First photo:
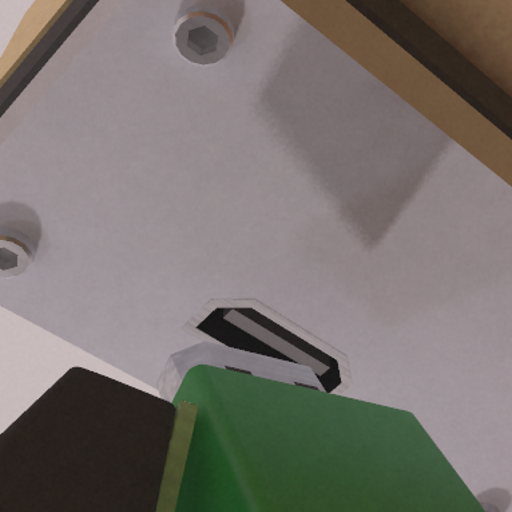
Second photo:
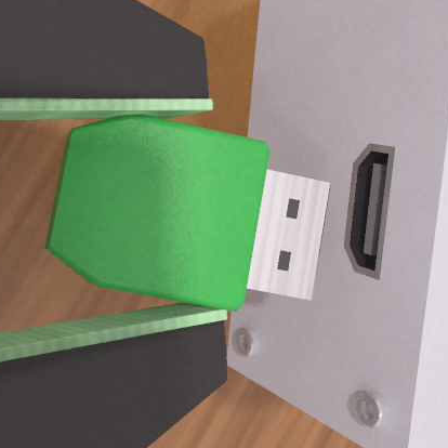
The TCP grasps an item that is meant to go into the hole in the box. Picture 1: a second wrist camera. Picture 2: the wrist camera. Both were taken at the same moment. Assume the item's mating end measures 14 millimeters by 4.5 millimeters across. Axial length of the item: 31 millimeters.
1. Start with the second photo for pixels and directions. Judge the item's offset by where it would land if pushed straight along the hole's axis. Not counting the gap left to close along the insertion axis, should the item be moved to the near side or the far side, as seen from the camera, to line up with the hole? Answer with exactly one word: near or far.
near
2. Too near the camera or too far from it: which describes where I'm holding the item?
Too far from it.
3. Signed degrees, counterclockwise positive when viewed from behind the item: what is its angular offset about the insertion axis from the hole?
+11
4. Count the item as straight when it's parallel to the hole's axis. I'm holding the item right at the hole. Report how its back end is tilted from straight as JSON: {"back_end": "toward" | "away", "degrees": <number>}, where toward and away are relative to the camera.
{"back_end": "away", "degrees": 18}
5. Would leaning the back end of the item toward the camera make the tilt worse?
No
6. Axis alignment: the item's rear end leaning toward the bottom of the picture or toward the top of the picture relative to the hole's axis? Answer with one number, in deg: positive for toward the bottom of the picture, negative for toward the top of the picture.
-13
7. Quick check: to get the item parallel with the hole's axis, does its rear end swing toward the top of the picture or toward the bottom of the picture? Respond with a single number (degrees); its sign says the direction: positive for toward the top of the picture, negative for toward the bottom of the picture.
-13
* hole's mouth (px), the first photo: (277, 349)
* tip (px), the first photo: (246, 376)
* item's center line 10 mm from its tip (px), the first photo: (285, 450)
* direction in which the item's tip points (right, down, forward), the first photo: [-0.44, -0.39, 0.81]
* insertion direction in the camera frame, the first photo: [-0.11, -0.56, 0.82]
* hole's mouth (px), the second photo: (367, 209)
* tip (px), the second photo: (314, 241)
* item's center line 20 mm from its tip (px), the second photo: (154, 209)
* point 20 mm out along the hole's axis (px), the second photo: (232, 211)
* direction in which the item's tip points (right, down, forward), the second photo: [0.97, 0.20, 0.16]
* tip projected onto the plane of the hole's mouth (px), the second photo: (357, 239)
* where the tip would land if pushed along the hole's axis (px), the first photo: (250, 320)
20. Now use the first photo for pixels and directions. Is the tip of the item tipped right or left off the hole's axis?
left
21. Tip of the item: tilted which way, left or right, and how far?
19° to the left
